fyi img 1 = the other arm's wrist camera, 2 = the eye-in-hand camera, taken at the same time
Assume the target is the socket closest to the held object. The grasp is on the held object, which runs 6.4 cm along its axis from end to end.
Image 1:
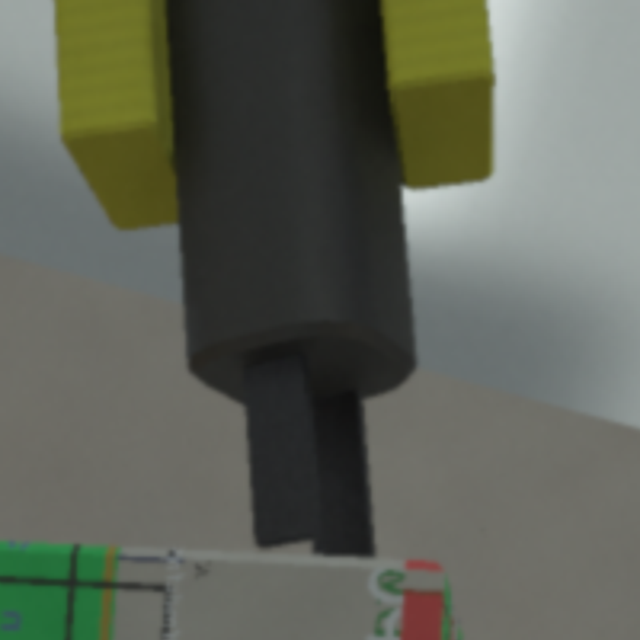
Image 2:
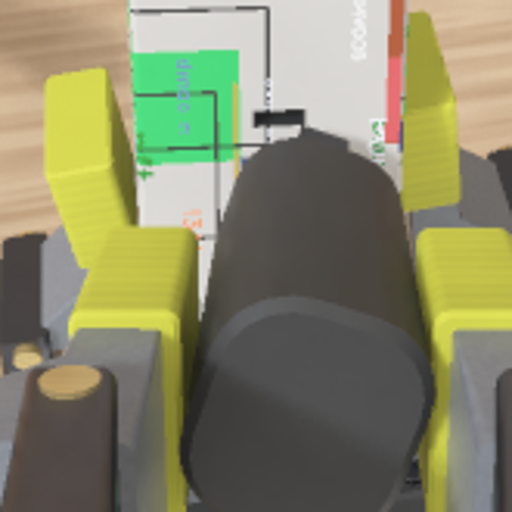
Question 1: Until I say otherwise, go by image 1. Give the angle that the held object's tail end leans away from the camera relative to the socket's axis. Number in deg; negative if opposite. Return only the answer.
+6

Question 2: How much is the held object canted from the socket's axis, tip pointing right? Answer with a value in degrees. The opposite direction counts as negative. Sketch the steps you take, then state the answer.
Tip at (317, 554)
50 mm back along its center line: (282, 75)
If it were straight, that would be at (349, 47)
The difference has a component of 66.3 px left
At about 10.01 px/mm, that's 66.3 / 10.01 = 6.6 mm
Its tail end leans asin(6.6 / 50) = 8° that way, so its tip points right
=> +8

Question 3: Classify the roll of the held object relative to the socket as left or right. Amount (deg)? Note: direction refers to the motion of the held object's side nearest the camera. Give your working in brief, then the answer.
Across its tip, its midline runs from (288, 560) to (347, 549)
Matched to the socket, that would run from (285, 558) to (350, 551)
So it's rolled about 19° left
=> left, 19 deg

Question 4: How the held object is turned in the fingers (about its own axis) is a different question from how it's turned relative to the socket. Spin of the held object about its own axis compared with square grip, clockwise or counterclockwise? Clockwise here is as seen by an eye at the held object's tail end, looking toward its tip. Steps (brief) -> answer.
Across its tip, its midline runs from (288, 560) to (347, 549)
Square in the fingers, that would run from (285, 558) to (350, 551)
So it's rolled about 19° clockwise
=> clockwise

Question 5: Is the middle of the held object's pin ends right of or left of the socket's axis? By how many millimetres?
right, 3.0 mm

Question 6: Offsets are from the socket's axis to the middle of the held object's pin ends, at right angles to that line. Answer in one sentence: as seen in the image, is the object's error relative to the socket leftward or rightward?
Its error is rightward.

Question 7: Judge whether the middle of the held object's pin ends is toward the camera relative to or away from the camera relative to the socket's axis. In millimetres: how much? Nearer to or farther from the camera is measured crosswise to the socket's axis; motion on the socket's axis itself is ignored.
toward, 1.1 mm
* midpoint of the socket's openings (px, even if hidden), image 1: (283, 601)
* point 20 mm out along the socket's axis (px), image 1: (296, 397)
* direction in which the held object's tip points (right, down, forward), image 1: [0.07, 0.99, -0.15]
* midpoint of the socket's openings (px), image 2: (279, 163)
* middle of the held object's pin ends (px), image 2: (307, 181)
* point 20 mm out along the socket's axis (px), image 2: (299, 229)
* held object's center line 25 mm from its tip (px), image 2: (306, 254)
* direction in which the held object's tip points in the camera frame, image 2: [-0.01, -0.32, 0.95]
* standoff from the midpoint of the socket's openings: 4.6 mm
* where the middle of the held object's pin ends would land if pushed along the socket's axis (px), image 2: (302, 167)
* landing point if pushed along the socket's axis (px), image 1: (314, 602)
